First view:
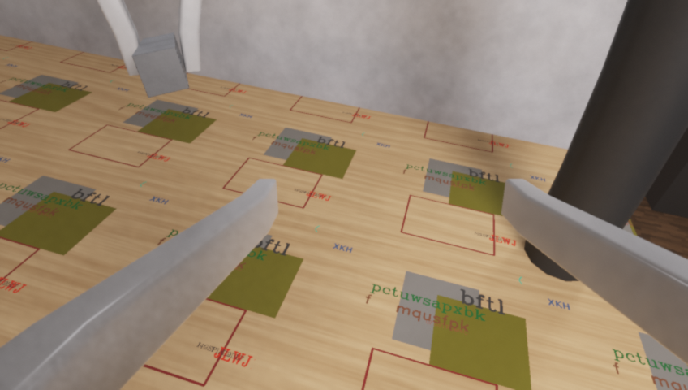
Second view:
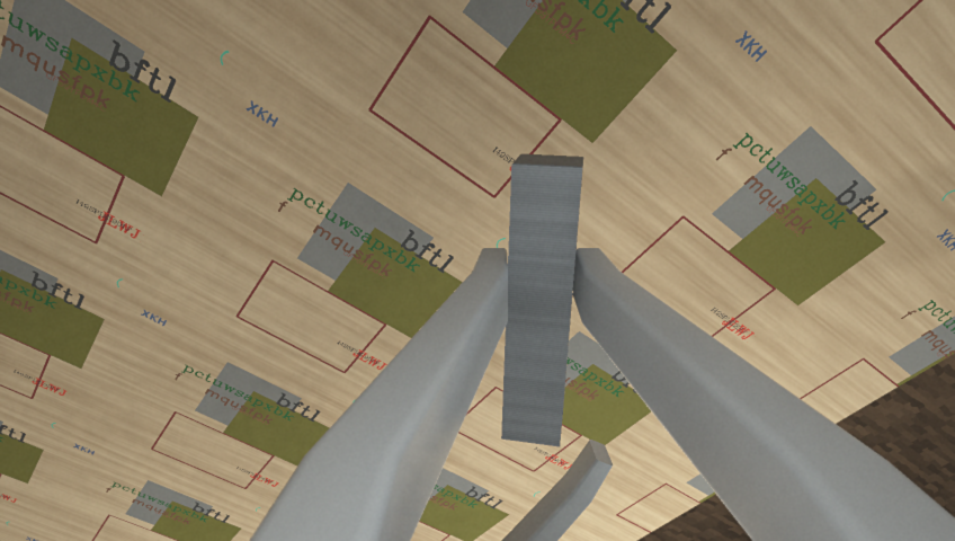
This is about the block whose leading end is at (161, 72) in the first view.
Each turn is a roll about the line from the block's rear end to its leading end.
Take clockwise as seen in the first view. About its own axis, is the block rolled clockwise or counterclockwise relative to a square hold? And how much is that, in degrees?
counterclockwise, 9°
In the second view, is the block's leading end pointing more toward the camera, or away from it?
away
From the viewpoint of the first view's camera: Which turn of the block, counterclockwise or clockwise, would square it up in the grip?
clockwise
